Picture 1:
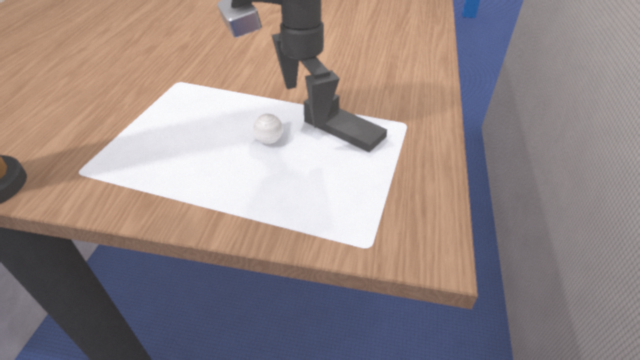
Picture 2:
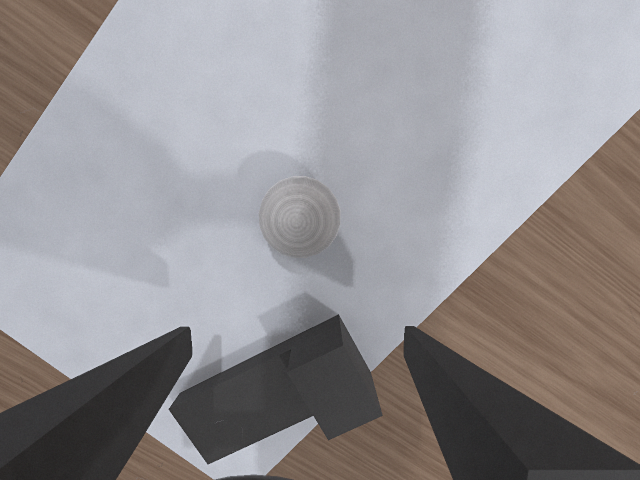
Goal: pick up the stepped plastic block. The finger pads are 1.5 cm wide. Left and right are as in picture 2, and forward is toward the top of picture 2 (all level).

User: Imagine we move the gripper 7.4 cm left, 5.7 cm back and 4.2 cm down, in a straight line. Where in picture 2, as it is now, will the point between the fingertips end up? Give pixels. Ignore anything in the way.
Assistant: (193, 384)

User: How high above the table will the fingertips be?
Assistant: 0.2 cm

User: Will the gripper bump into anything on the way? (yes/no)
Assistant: yes

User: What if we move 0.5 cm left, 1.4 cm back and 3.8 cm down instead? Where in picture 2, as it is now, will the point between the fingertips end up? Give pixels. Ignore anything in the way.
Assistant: (295, 329)

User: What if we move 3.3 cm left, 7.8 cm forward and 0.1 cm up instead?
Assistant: (218, 174)

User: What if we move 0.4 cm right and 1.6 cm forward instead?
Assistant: (304, 308)

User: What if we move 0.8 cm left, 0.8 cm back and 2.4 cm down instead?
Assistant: (287, 331)
